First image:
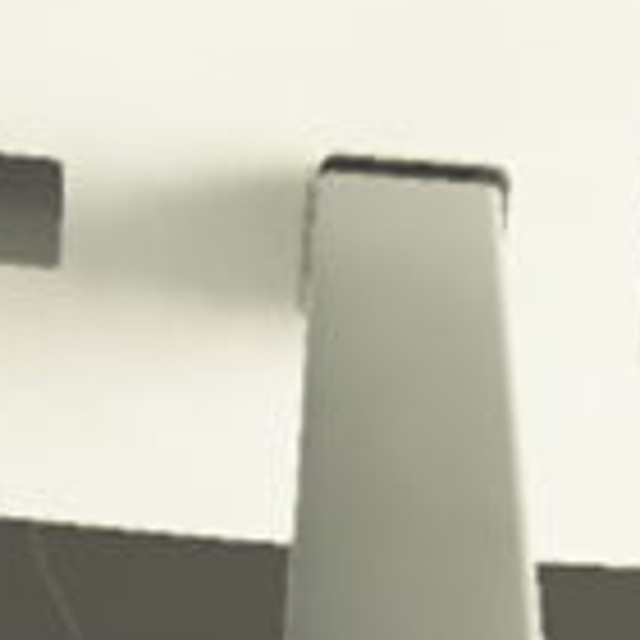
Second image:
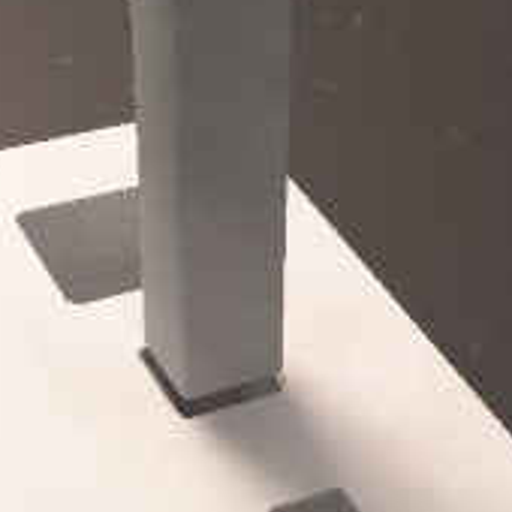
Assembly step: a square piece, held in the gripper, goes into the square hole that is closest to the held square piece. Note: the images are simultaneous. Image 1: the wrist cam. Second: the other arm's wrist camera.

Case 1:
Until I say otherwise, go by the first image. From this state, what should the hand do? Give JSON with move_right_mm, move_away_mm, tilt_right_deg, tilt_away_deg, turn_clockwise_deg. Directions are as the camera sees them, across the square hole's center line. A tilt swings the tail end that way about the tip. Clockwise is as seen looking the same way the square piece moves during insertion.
{"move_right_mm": 0.1, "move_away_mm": 0.0, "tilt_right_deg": 0, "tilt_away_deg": 0, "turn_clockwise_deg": 0}
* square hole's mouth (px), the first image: x=403, y=245
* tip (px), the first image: x=402, y=259
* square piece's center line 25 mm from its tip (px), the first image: x=403, y=398
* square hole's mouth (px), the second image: x=212, y=368
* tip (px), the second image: x=213, y=354
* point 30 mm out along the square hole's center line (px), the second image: x=211, y=206
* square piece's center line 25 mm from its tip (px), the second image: x=212, y=219
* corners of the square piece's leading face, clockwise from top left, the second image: x=141, y=337, x=240, y=310, x=285, y=371, x=183, y=401
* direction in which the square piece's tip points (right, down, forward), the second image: [-0.09, 0.78, 0.61]
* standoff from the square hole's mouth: 3 mm
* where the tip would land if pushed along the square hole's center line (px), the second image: x=213, y=369
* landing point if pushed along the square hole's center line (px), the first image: x=401, y=245
